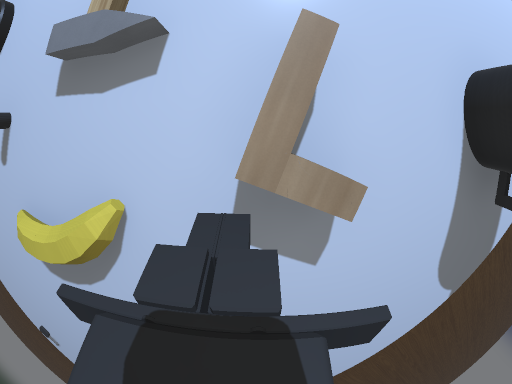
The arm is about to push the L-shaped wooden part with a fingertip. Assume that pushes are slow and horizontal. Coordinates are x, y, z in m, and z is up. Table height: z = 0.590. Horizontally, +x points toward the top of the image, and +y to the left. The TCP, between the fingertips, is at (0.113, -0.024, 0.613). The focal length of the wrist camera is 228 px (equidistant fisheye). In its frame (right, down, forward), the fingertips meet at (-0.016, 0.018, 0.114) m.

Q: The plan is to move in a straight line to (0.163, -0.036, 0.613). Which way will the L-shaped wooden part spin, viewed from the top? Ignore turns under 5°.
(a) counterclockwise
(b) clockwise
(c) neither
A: b

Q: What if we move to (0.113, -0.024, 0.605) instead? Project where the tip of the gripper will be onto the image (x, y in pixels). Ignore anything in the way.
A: (227, 221)
